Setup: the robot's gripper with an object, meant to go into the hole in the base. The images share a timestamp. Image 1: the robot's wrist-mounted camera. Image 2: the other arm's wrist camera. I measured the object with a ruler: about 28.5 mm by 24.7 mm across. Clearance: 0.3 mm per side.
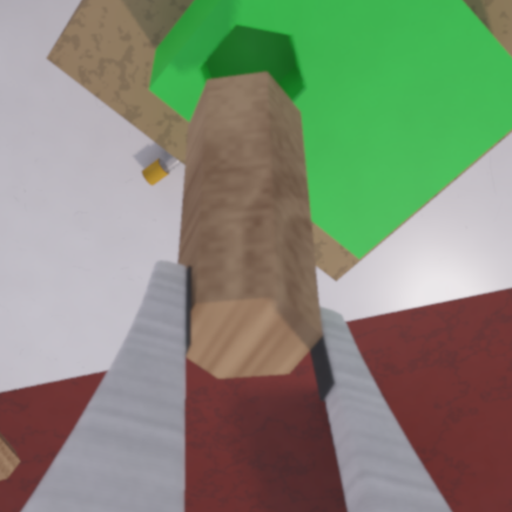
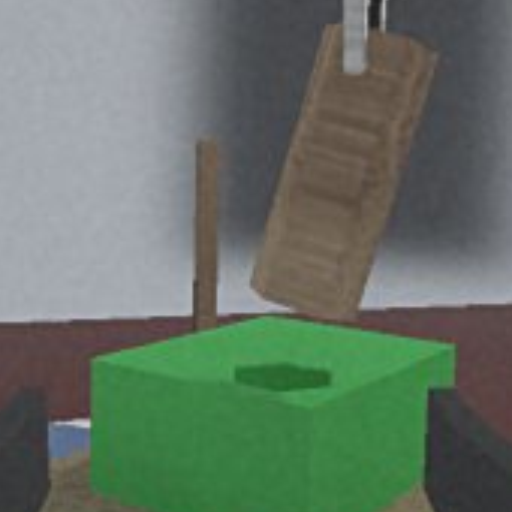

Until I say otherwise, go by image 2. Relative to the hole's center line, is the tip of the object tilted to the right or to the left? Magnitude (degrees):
left, 14.9 degrees

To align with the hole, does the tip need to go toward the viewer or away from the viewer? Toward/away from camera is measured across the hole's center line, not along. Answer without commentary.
away

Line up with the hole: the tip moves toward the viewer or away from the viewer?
away

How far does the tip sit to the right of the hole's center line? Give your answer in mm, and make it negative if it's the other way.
4

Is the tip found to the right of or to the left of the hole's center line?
right

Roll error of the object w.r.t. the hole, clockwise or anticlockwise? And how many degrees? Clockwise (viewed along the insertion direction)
anticlockwise, 20.2 degrees
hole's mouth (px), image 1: [253, 78]
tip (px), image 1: [243, 119]
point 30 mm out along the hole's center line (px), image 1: [261, 120]
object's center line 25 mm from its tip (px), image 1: [244, 186]
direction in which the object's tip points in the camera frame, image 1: [0.02, -0.78, 0.62]
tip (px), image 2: [300, 303]
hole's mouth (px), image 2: [281, 375]
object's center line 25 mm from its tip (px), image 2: [329, 208]
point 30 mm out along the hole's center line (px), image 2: [285, 260]
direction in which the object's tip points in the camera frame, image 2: [-0.28, 0.95, 0.11]
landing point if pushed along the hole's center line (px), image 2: [298, 379]
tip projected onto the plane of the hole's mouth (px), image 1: [239, 92]
